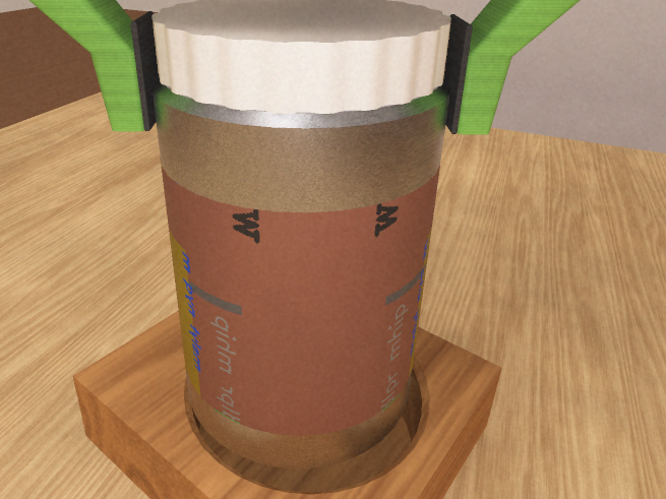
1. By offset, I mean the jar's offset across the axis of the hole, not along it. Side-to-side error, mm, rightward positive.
-2.5 mm
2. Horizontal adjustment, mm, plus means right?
2.5 mm
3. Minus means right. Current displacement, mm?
2.5 mm
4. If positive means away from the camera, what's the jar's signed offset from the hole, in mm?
-0.8 mm
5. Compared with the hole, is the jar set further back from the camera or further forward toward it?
Further forward
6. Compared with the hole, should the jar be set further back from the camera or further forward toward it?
Further back
